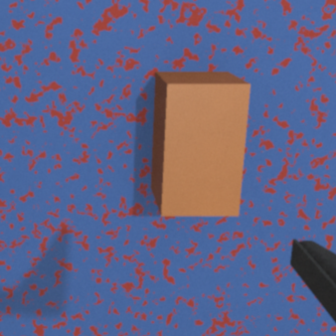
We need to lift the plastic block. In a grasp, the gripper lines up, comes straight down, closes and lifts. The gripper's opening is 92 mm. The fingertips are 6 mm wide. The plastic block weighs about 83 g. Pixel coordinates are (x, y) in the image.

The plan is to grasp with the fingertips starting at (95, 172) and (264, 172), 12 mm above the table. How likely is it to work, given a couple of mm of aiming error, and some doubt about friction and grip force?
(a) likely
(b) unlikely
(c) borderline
a
